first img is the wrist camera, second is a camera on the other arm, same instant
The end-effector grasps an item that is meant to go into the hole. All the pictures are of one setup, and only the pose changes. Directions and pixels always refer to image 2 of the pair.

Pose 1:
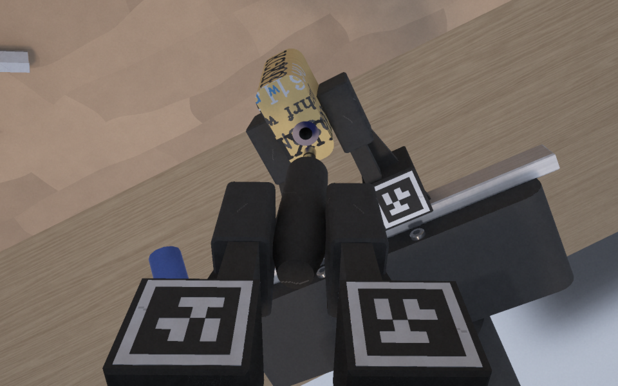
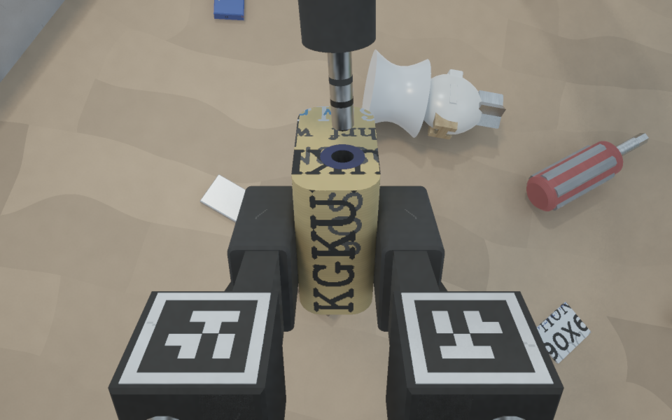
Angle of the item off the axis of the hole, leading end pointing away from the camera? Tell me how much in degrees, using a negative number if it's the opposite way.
-1.7
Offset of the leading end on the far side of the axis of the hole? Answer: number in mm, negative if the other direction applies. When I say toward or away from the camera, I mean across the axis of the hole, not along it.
-2.6
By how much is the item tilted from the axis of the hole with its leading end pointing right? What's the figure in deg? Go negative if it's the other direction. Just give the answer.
3.0
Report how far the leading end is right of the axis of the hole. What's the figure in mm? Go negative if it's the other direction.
0.1
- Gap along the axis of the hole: 7.1 mm

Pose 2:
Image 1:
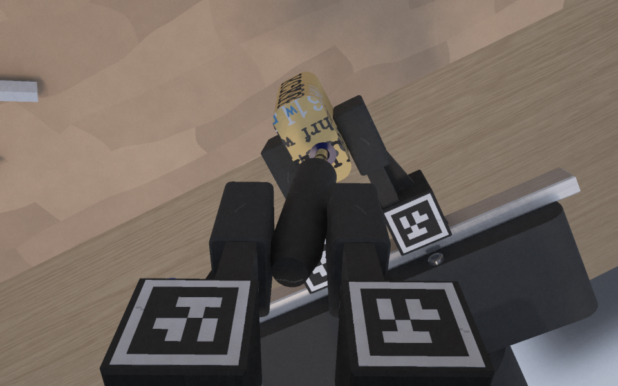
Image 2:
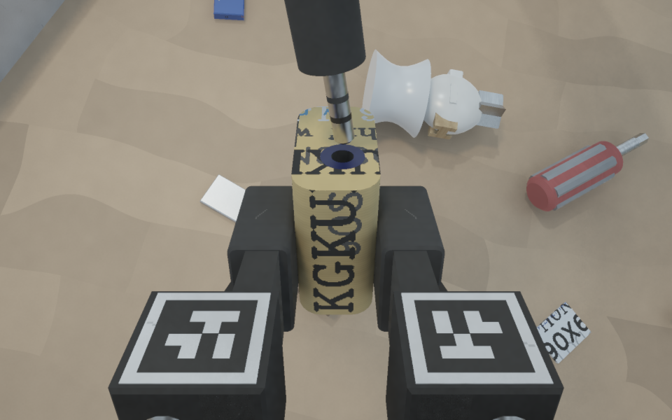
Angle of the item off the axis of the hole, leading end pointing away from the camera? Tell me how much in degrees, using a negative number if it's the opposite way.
-1.2
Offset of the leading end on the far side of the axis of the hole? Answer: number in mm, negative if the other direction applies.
1.3
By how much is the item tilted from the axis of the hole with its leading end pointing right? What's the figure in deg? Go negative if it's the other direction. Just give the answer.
8.7
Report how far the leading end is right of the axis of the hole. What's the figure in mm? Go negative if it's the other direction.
0.3
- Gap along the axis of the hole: 2.3 mm

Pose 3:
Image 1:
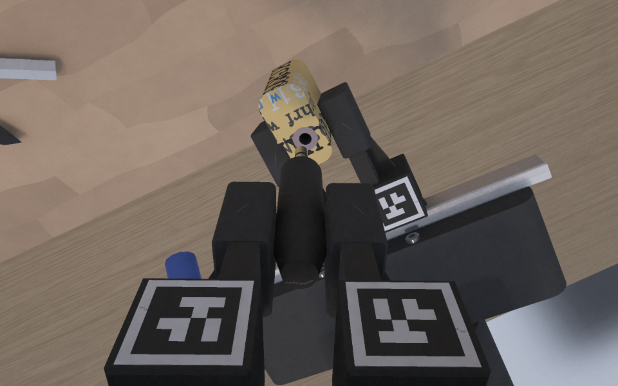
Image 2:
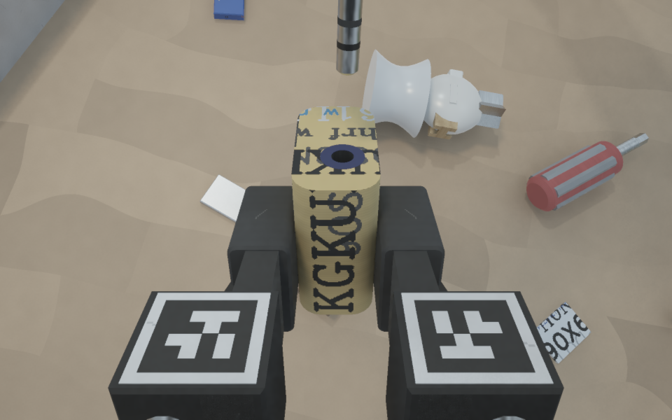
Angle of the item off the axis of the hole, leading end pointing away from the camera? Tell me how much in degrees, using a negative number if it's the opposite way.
2.4
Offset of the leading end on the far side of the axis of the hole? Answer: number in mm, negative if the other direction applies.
2.2
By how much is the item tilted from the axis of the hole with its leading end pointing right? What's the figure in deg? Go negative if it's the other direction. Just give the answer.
-1.7
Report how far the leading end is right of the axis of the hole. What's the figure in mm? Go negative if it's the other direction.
0.6
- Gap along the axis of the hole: 14.2 mm
